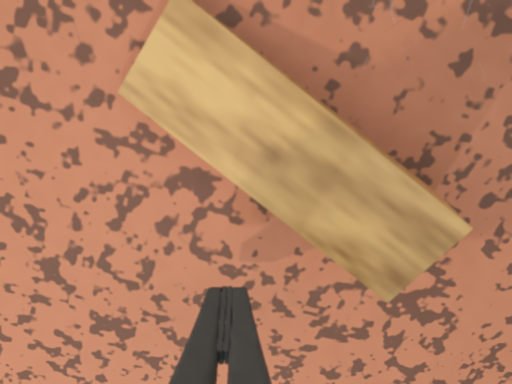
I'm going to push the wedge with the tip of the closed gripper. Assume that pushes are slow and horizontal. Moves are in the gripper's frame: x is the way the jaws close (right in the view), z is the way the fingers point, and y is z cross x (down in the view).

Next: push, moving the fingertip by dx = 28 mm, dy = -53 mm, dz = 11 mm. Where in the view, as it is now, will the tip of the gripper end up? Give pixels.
[316, 149]

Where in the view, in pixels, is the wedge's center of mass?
[323, 177]

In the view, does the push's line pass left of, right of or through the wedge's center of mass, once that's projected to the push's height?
Left of it

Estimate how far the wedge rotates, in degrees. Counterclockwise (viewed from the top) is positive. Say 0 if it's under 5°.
-23
